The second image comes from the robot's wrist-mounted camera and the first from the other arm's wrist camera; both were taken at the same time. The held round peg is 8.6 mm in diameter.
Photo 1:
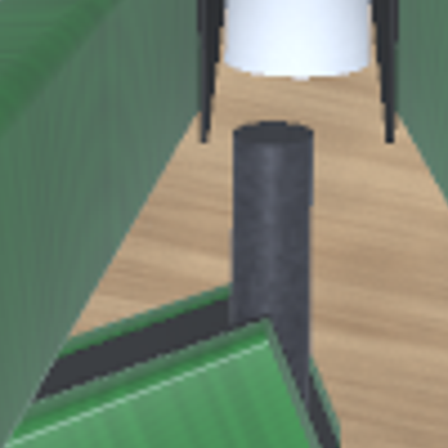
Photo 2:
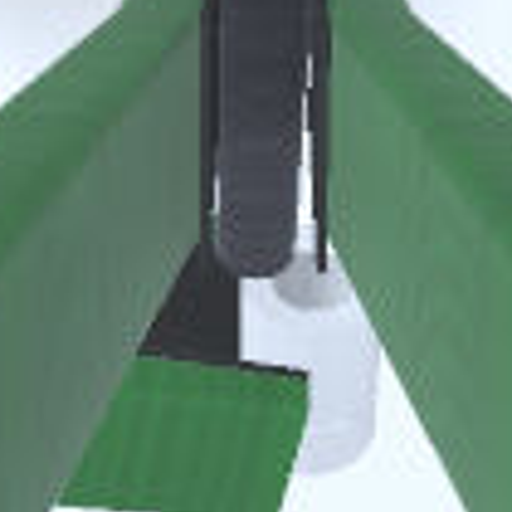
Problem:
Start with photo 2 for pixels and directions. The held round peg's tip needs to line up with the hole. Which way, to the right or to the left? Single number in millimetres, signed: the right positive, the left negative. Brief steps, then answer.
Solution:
Tip at [255, 249], hole at [313, 276]
Gap along the axis ≈ 6.4 mm
Pushed straight in, it lands at [254, 290]
Its miss has a component of 58.0 px to the left
Scale that way ≈ 9.2 px/mm
Offset = 58.0 / 9.2 = 6.3 mm
Final answer: 6.3

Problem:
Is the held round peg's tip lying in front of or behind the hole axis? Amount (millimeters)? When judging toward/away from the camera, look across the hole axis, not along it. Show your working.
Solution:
Photo 2: tip at [255, 249], hole at [313, 276]
Photo 1: tip at [273, 132], hole at [297, 60]
Let g be the gap along the axis, d the offset away from photo 2's camera, and s the offset to the right in photo 2
s ≈ -6.3 mm
In photo 2 it looks 2.6 mm out along the axis: 0.68 g + 0.73 d + 0.02 s = 2.6
In photo 1 it looks 7.6 mm out along the axis: 0.97 g + 0.01 d - 0.22 s = 7.6
Solving: g = 6.4 mm, d = -2.3 mm
Final answer: in front, 2.3 mm

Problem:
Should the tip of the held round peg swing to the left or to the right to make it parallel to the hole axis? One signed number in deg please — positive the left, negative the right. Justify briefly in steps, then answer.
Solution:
Tip at [255, 249]
30 mm back along its center line: [265, 29]
If it were straight, that would be at [257, 29]
The difference has a component of 8.3 px to the right
At about 10.46 px/mm, that's 8.3 / 10.46 = 0.8 mm
Its back end leans asin(0.8 / 30) = 2° that way, so its tip points to the left
Final answer: -2
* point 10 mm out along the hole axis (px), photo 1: [295, 149]
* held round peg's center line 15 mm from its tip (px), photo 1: [271, 268]
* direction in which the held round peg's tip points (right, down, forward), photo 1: [0.01, -0.99, -0.15]
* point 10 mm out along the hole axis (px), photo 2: [315, 211]
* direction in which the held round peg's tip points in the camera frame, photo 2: [-0.04, 0.78, 0.62]
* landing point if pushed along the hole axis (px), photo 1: [273, 73]
